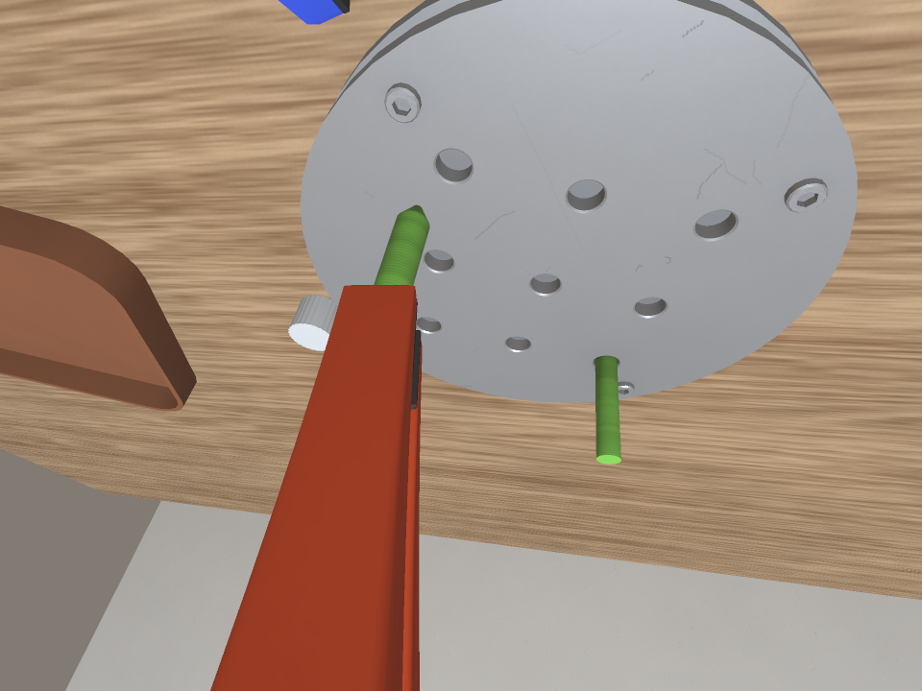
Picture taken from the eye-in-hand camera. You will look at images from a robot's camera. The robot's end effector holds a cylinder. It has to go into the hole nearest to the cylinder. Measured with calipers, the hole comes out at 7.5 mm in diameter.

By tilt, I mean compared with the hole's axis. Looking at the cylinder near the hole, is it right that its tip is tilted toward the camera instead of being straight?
Yes

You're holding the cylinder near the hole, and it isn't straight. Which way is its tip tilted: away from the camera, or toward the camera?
toward

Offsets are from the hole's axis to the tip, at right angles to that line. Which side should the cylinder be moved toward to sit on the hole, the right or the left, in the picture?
right

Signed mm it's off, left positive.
4.5 mm

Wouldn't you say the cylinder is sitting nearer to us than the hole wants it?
No

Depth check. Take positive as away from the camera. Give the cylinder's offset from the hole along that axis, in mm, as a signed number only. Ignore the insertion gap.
+2.4
